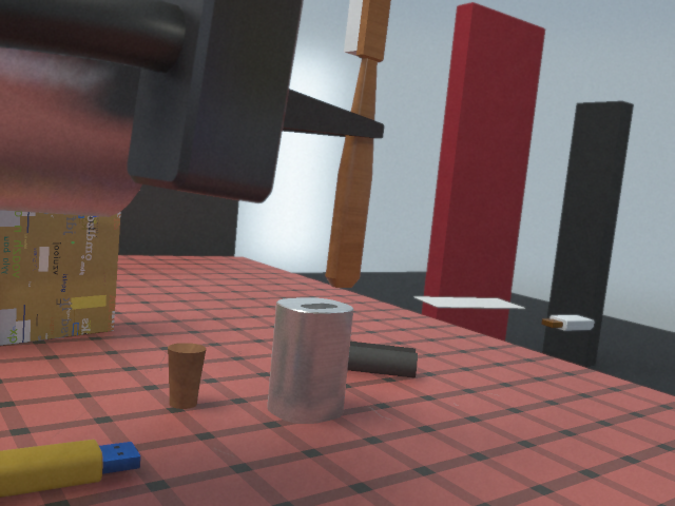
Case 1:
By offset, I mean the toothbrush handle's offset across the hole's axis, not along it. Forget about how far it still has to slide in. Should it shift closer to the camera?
No
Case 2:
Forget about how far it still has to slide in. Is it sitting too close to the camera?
Yes
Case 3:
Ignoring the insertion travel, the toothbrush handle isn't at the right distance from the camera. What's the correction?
Move it farther from the camera.
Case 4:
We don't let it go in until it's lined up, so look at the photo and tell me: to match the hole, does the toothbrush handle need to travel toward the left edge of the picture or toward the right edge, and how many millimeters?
Toward the left edge, 8 mm
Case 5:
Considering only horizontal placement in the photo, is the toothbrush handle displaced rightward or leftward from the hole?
It's displaced rightward.
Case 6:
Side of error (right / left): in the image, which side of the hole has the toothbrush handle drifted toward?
Right
